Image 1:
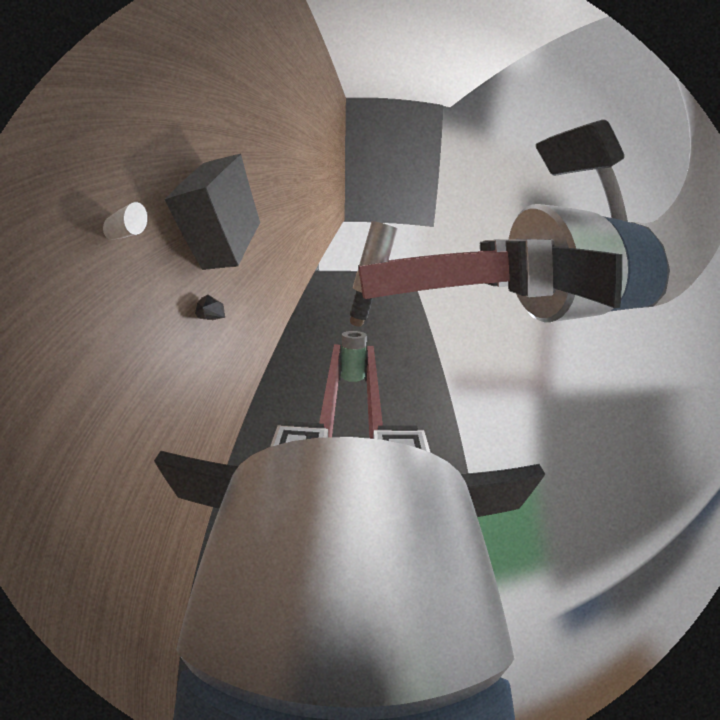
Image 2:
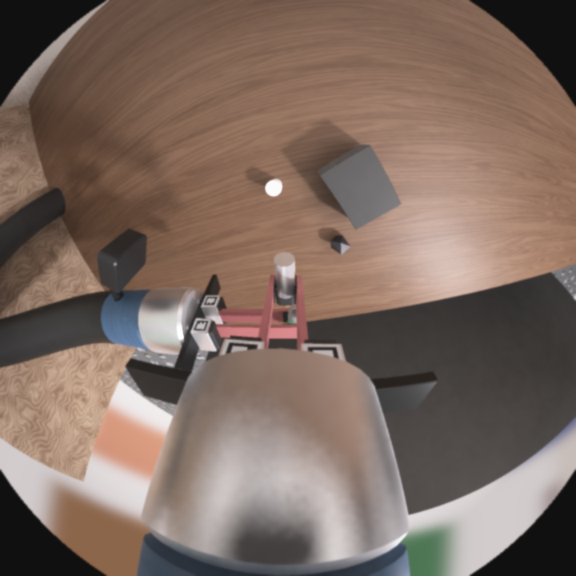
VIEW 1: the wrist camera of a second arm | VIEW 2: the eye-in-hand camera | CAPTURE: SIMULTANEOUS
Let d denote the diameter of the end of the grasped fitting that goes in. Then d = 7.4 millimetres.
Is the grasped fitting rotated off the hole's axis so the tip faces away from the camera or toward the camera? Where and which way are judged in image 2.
Away
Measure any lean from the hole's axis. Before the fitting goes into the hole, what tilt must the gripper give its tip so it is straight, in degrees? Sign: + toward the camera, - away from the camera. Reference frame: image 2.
+13°
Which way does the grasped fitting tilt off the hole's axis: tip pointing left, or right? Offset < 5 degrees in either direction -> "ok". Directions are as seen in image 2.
ok
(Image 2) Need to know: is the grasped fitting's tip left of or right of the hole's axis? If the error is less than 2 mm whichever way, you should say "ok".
Left
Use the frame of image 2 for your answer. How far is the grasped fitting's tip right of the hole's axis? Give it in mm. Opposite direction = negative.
-9.4
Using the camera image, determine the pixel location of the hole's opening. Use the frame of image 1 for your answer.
(354, 334)
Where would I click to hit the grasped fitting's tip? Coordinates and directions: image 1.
(355, 324)
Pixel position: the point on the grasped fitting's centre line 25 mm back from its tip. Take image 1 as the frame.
(368, 279)
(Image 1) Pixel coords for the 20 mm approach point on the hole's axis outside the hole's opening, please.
(355, 300)
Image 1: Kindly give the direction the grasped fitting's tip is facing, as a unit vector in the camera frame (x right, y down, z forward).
[-0.27, 0.87, 0.42]
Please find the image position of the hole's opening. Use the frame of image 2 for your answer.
(296, 311)
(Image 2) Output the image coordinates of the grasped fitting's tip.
(286, 304)
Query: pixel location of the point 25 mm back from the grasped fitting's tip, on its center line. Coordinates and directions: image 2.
(285, 286)
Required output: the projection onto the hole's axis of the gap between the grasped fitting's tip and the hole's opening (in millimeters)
8.7 mm
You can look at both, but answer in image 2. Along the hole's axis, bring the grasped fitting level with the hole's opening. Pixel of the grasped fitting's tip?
(285, 311)
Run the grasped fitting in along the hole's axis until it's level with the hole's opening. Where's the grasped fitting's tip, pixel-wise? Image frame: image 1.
(355, 339)
